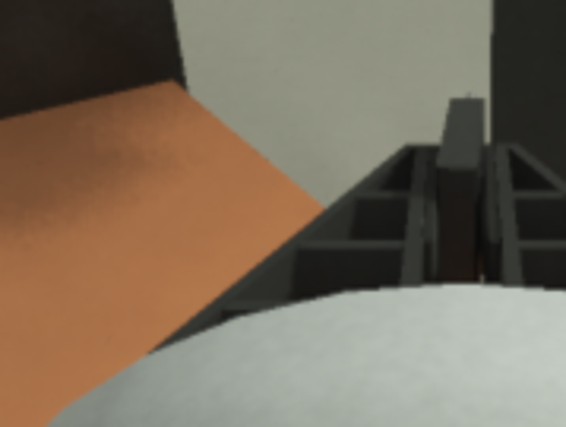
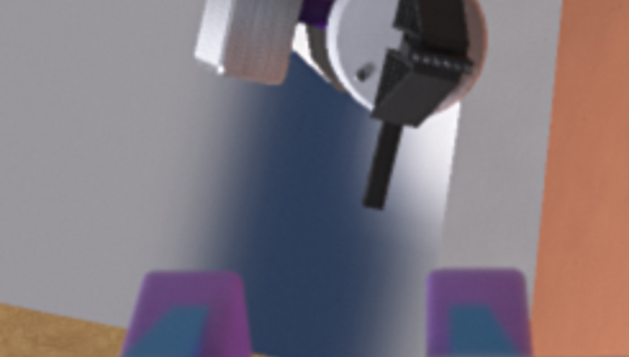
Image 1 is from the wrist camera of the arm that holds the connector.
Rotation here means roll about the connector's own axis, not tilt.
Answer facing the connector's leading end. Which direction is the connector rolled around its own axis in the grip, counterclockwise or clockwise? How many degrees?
0.0 deg

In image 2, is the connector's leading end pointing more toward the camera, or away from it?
Toward
